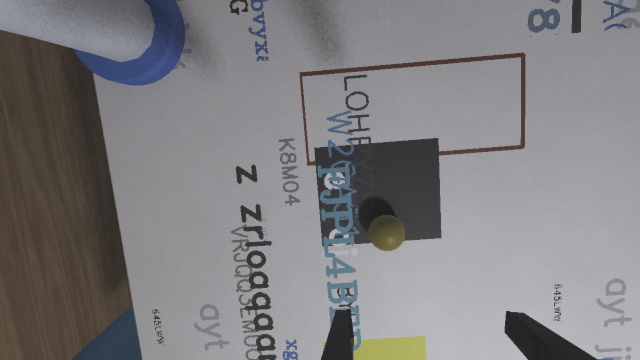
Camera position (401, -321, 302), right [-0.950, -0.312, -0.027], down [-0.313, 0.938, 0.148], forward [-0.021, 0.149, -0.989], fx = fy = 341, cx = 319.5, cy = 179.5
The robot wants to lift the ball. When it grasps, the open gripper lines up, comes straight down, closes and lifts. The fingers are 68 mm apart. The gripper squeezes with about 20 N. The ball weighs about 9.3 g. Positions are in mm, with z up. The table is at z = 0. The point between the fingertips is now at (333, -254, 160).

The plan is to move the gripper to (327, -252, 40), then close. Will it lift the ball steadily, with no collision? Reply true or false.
false
